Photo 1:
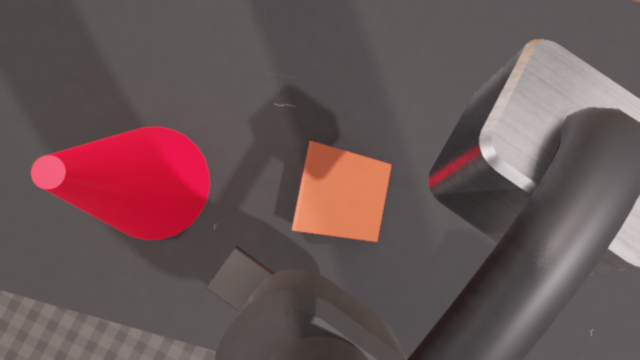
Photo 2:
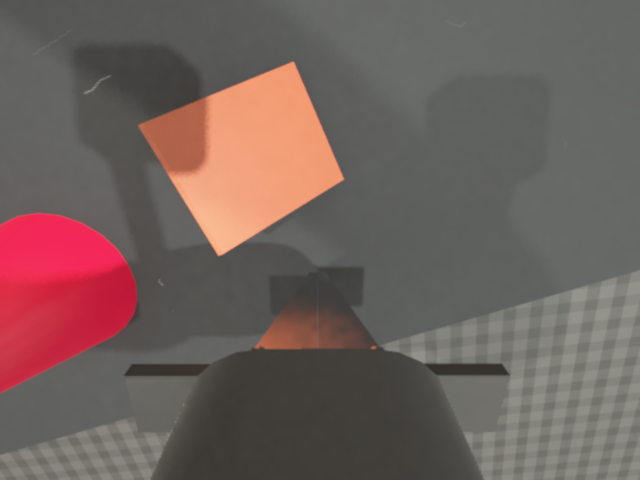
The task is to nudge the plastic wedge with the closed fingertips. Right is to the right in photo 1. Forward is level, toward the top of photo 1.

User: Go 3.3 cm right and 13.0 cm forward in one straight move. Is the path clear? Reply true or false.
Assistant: false
